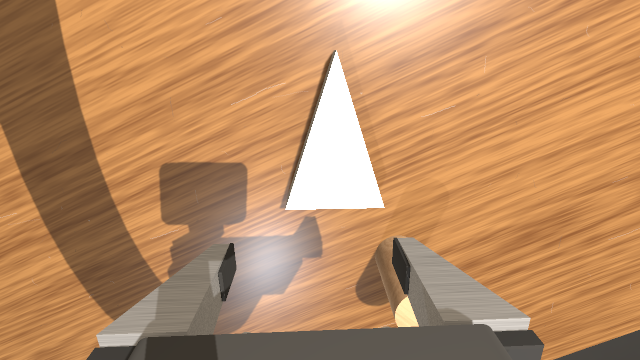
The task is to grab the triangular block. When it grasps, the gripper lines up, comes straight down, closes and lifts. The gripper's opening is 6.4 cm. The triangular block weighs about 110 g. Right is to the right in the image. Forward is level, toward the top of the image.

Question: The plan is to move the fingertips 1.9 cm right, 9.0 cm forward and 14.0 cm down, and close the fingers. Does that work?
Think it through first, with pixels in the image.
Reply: Open fingertips: (291, 34) and (382, 33)
Their height above the table: 0.9 cm
Way in: clear.
Between the pads: nothing. They close 0.5 cm to the side of it.
Answer: No.

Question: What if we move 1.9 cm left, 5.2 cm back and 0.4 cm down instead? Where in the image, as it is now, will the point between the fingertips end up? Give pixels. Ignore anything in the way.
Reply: (275, 345)
